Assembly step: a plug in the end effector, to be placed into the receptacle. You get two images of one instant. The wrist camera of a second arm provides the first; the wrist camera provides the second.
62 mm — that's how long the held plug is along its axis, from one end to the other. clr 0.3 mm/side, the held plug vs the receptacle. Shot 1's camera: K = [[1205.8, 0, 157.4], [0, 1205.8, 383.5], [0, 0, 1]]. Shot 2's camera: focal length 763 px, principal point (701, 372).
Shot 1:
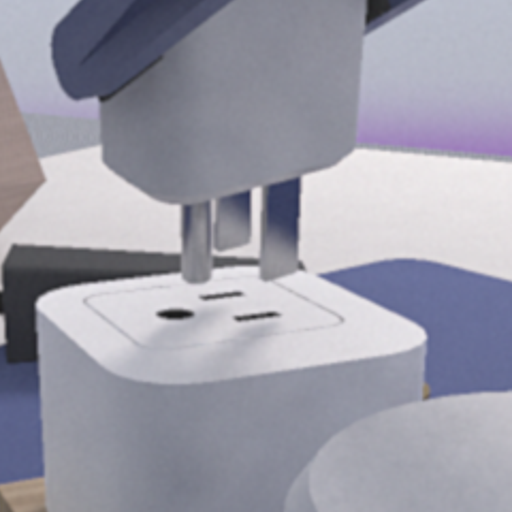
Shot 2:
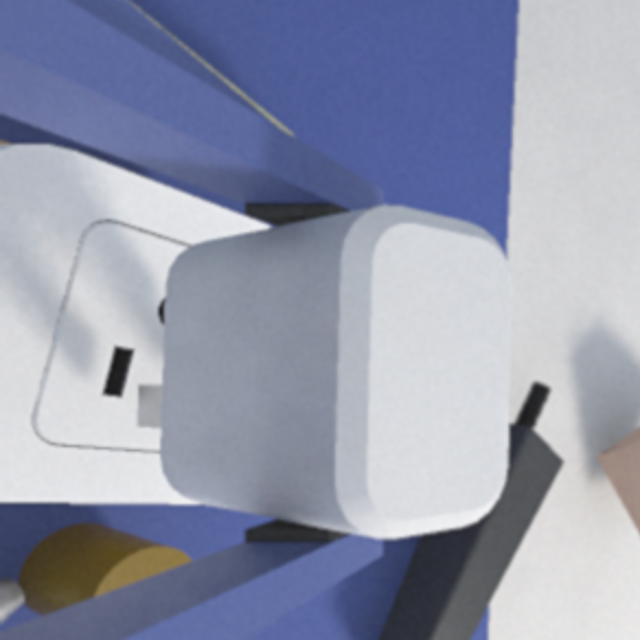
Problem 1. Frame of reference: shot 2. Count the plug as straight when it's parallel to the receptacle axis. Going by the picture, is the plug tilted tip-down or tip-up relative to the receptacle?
tip-down
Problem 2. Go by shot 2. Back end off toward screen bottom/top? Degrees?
Toward screen top, 5°
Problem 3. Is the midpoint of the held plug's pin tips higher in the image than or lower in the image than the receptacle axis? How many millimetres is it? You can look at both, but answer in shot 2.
lower, 3.4 mm
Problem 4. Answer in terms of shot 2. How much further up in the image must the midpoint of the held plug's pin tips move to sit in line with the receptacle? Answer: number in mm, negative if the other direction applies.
3.4
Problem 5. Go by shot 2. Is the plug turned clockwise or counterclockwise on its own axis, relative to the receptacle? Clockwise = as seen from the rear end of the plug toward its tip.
counterclockwise
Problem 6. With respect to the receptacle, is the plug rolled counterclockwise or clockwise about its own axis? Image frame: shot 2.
counterclockwise
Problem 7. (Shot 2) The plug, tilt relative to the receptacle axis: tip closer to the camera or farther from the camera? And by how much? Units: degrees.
farther, 11°
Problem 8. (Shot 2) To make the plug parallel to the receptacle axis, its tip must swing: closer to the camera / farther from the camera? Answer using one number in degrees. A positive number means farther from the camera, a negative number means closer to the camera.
-11
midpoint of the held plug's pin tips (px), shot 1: (228, 270)
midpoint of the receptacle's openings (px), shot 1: (209, 309)
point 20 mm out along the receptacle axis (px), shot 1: (209, 183)
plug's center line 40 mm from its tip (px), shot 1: (231, 12)
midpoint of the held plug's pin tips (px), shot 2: (190, 372)
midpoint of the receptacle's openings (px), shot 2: (168, 347)
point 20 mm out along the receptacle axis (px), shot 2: (253, 361)
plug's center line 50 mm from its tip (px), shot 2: (383, 372)
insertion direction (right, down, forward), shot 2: [-0.91, -0.12, 0.40]
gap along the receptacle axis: 5.9 mm
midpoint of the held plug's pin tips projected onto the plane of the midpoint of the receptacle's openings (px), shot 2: (166, 368)
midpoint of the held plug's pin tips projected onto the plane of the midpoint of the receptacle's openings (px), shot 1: (227, 306)
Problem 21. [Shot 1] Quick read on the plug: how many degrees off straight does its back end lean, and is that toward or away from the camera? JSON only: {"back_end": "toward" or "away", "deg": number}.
{"back_end": "toward", "deg": 12}
